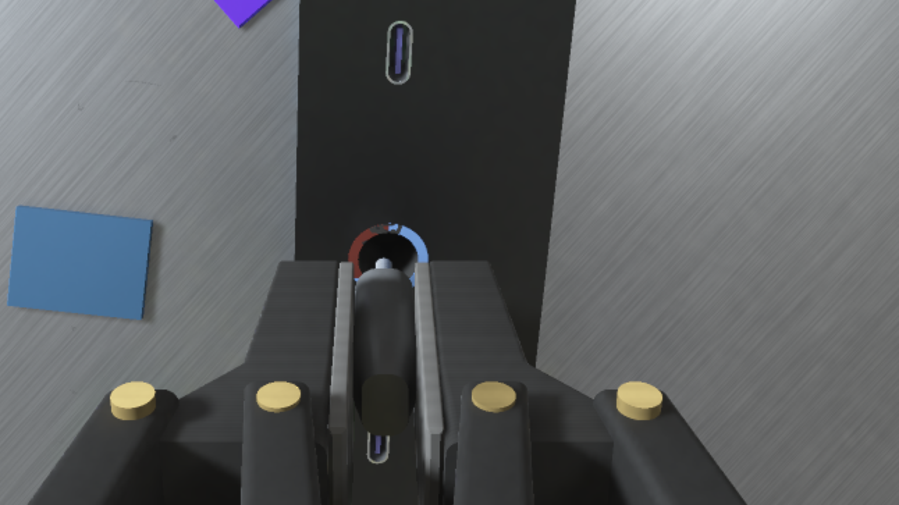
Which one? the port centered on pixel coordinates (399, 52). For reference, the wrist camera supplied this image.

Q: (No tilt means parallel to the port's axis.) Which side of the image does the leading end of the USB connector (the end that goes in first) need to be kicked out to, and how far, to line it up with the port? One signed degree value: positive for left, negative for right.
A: 2°
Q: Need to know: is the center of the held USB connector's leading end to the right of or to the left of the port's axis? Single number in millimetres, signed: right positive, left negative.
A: -6
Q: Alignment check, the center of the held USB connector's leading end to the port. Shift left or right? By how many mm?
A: Right, 6 mm
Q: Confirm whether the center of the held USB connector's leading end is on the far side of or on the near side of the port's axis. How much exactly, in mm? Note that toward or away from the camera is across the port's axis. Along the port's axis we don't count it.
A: Far side, 35 mm
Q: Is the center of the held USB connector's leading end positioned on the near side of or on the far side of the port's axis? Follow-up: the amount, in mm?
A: Far side, 35 mm
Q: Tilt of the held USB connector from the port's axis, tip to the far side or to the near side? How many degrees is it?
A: Near side, 1°
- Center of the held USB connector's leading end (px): [383, 281]
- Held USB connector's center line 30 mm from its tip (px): [384, 404]
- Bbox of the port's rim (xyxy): [388, 23, 410, 81]
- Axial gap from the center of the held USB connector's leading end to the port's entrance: 3 mm
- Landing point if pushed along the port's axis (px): [383, 273]
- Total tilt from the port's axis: 2°
